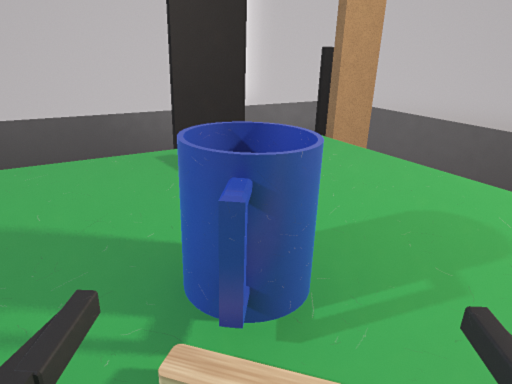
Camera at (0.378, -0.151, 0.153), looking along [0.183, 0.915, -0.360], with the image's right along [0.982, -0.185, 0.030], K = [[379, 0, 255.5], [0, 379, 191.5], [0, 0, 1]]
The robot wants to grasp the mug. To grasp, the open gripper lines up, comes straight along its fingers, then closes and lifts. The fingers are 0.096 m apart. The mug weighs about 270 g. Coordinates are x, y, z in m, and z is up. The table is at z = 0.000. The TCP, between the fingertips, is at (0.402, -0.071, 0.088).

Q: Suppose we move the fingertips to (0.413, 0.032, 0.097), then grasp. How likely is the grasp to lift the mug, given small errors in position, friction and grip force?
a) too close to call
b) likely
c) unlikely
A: c

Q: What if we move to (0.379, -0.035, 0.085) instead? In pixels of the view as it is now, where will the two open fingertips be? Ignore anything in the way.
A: (52, 247) and (329, 259)

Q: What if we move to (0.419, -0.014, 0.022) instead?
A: (177, 337) and (378, 346)

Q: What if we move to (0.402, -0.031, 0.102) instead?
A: (117, 195) and (392, 206)
